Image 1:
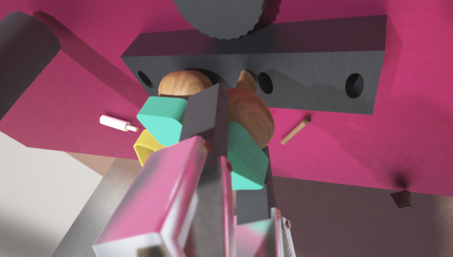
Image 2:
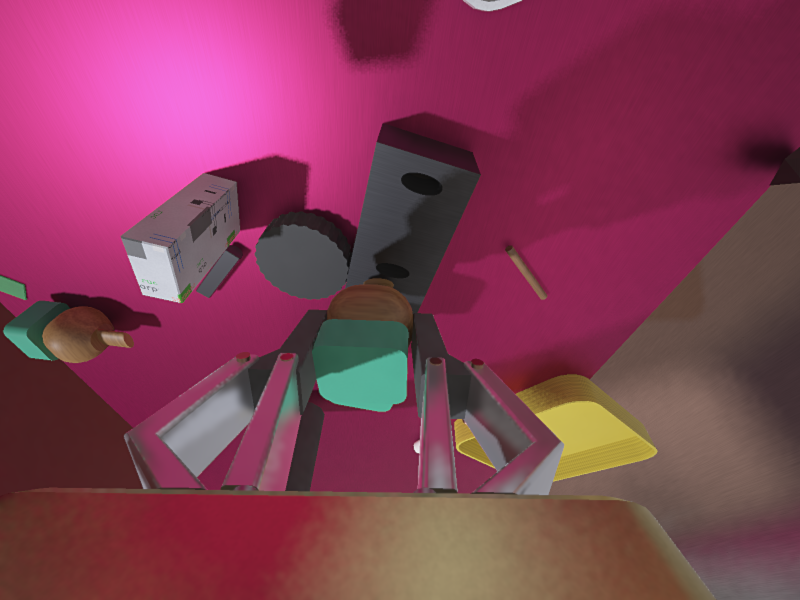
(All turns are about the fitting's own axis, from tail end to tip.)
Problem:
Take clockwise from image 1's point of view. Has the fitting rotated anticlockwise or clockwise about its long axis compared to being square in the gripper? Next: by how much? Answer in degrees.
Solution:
2.7 degrees anticlockwise
